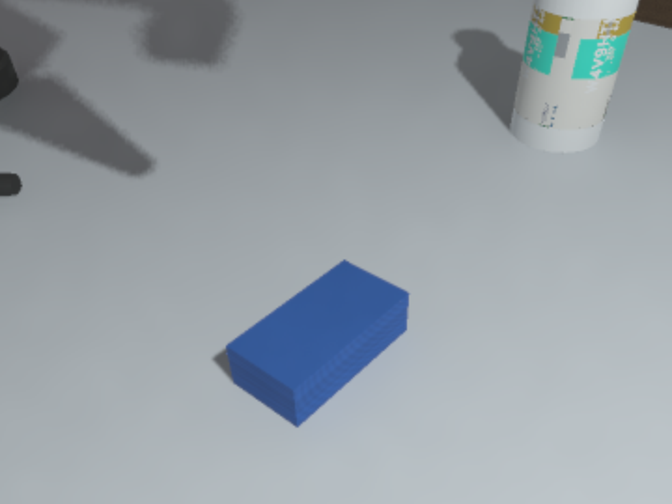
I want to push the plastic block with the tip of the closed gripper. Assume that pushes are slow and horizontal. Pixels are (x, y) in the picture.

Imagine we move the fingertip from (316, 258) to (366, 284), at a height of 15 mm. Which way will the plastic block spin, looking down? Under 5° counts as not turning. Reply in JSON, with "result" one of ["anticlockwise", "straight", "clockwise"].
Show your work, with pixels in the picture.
In the picture, it goes mostly right.
The center of mass is at (322, 337). Projected to the push's height, it's at (322, 330).
The push's line passes above the center of mass.
Pushing right, above the center of mass, turns it clockwise.
Answer: {"result": "clockwise"}
